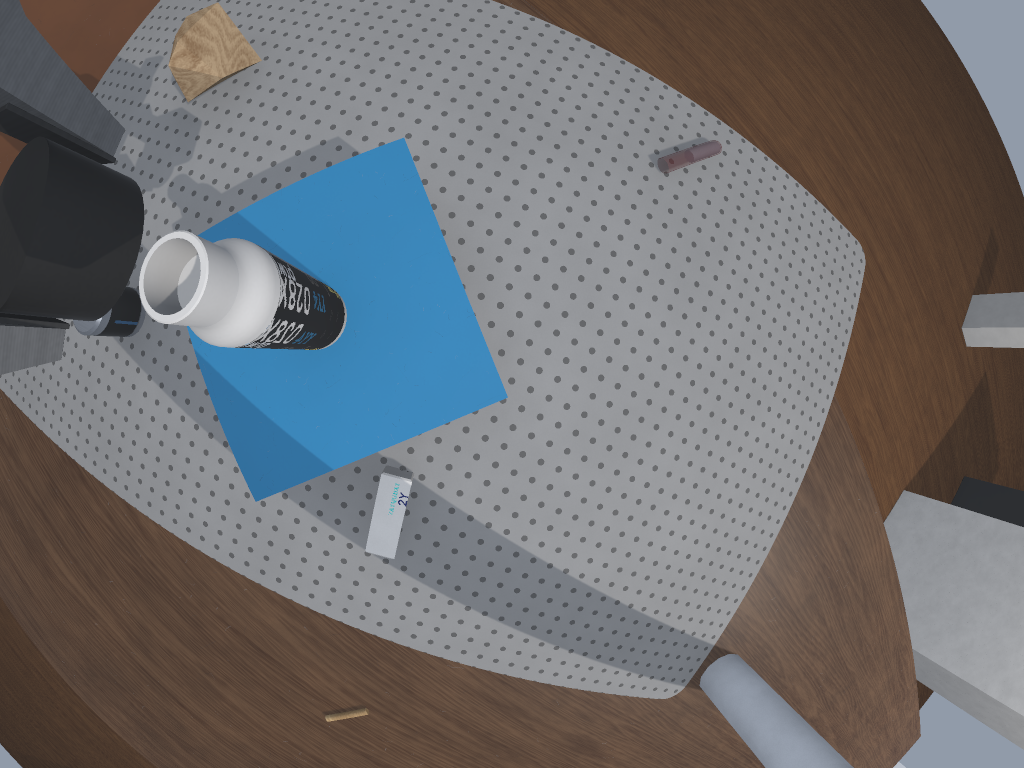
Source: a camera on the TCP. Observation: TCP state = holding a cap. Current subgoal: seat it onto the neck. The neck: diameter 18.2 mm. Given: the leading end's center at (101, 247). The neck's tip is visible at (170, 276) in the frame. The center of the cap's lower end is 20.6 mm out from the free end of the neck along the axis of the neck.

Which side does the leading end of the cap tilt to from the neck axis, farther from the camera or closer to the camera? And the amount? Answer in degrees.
Closer, 10 degrees
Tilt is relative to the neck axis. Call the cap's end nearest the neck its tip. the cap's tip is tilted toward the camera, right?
yes
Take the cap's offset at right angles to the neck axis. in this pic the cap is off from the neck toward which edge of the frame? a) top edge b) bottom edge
a
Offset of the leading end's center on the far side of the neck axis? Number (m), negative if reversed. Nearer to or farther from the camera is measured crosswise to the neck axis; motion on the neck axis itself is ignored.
0.0005
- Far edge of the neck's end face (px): (140, 267)
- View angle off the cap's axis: 58 degrees
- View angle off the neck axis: 38 degrees
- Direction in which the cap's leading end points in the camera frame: [0.02, -0.03, 1.00]
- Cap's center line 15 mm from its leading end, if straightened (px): (33, 226)
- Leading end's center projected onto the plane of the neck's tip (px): (171, 268)
